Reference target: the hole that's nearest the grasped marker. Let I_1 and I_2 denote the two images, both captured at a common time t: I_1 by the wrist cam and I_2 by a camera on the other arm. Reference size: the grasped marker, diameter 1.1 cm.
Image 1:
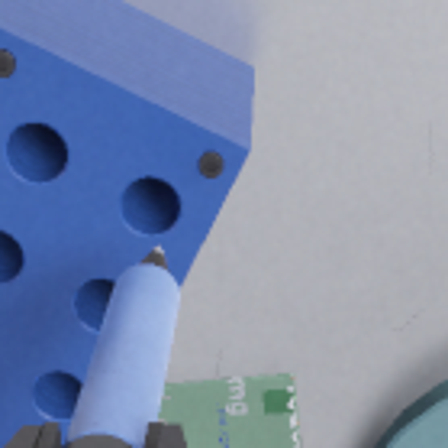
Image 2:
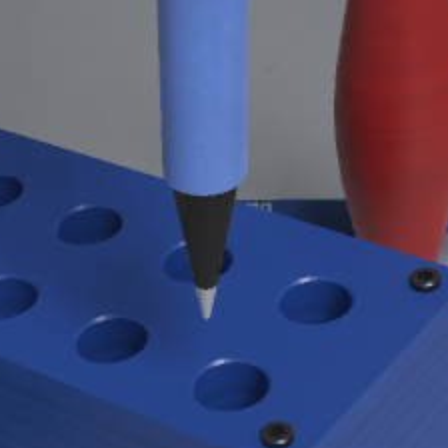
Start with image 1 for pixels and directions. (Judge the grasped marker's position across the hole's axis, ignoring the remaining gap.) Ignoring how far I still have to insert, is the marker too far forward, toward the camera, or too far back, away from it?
It's too far back.
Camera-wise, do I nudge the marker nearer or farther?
nearer
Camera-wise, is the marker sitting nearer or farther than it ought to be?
farther
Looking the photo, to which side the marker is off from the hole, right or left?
Right
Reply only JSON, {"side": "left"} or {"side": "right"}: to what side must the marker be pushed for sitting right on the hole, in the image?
{"side": "left"}
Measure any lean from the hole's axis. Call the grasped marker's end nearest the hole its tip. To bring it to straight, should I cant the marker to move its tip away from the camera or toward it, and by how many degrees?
Tip toward the camera, 5°
